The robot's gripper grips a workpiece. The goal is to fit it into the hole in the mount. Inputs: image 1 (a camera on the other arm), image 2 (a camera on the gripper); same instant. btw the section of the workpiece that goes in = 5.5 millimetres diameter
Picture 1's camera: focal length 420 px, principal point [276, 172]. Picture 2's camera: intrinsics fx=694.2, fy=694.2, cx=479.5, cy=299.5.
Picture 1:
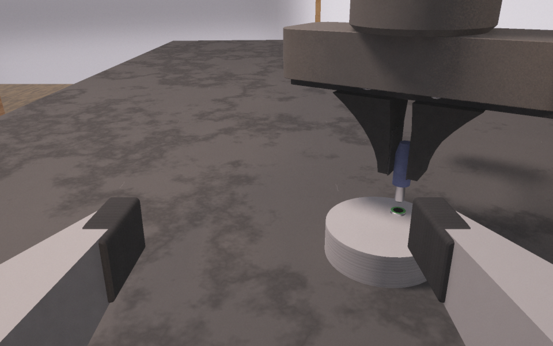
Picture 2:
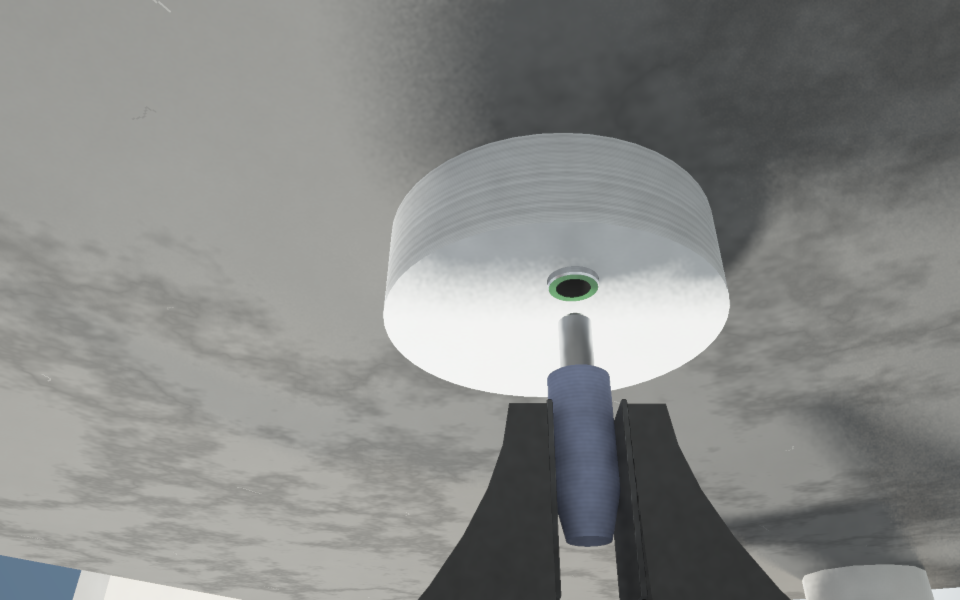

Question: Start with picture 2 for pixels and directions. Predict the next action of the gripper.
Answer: It's lined up and straight, so guide it straight in.
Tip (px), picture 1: [399, 200]
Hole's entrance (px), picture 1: [398, 210]
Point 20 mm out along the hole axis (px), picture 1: [401, 179]
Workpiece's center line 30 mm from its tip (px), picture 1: [404, 152]
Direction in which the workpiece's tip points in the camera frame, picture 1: [0.01, 0.91, 0.41]
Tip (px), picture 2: [574, 318]
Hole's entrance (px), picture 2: [573, 288]
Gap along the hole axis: 6 mm
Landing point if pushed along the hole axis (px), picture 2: [572, 287]
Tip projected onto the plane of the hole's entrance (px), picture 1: [397, 210]
